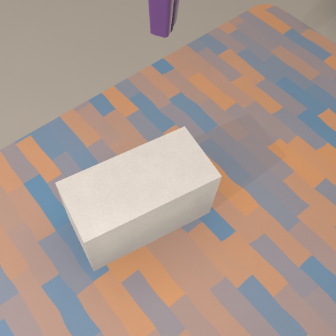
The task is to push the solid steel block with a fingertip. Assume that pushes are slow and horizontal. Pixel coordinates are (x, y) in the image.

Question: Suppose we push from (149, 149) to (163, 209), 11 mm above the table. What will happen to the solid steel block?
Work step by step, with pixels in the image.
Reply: In the image, it goes mostly down.
The center of mass is at (139, 199). Projected to the push's height, it's at (139, 208).
The push's line passes right of the center of mass.
Pushing down, right of the center of mass, turns it clockwise.
Answer: It slides, and turns clockwise by about 40° (seen from above).
